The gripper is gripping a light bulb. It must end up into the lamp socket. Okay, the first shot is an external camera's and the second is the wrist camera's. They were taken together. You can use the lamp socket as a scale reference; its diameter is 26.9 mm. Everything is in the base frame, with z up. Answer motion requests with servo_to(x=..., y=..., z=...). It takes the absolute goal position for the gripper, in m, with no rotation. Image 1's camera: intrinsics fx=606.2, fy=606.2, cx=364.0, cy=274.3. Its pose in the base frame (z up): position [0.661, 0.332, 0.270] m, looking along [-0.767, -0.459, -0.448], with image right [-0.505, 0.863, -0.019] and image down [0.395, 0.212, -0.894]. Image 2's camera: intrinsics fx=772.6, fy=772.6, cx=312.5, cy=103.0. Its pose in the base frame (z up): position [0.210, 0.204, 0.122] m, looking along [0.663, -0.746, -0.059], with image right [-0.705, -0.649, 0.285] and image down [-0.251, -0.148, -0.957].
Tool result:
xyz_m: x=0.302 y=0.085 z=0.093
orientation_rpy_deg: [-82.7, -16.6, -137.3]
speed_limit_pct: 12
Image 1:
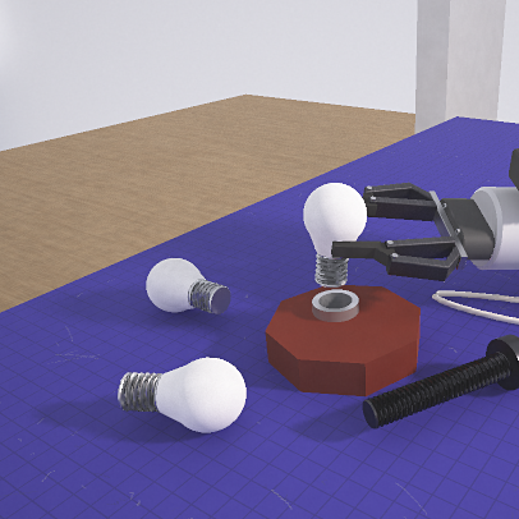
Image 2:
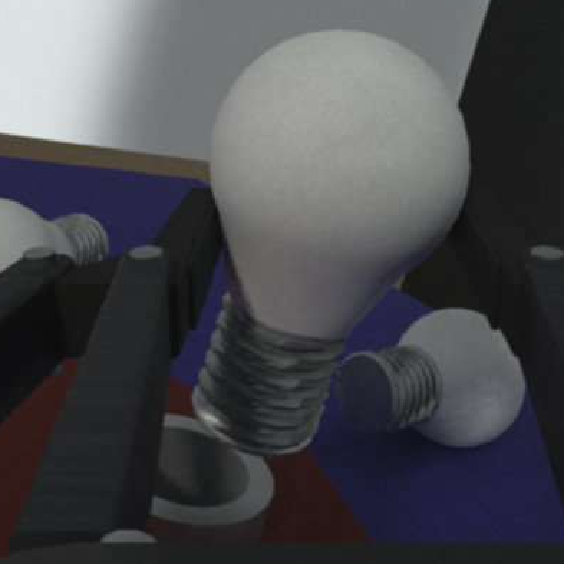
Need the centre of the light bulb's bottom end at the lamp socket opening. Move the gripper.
servo_to(x=0.309, y=0.093, z=0.081)

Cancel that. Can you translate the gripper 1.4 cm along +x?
servo_to(x=0.316, y=0.085, z=0.093)
